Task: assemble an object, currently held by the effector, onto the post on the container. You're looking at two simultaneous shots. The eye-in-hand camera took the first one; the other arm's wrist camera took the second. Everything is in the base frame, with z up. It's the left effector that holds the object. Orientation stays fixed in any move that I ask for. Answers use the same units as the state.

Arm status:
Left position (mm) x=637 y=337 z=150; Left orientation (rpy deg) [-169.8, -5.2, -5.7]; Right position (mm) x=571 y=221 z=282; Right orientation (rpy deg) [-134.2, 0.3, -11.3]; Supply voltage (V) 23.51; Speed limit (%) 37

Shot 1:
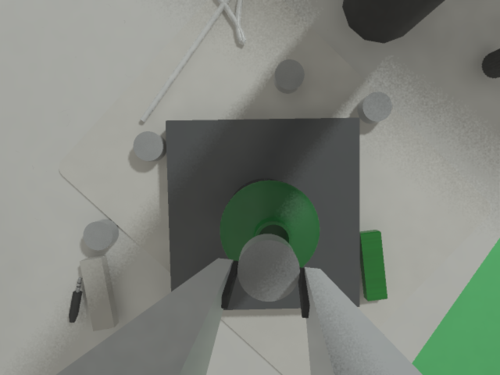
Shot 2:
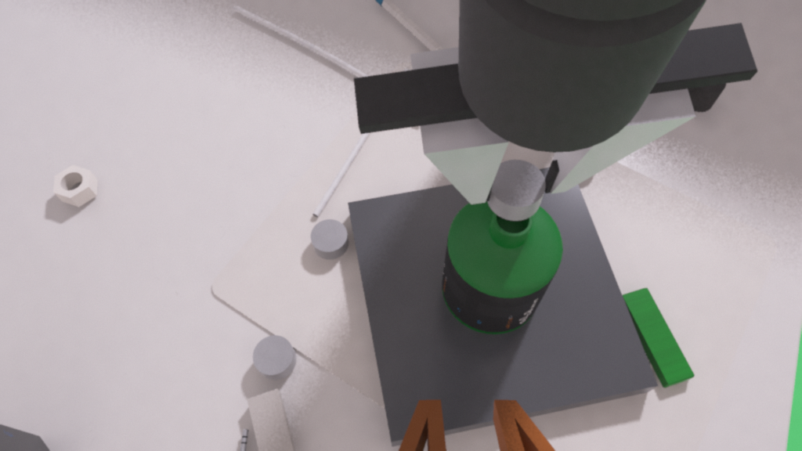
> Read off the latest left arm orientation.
[-169.8, -5.2, -5.7]
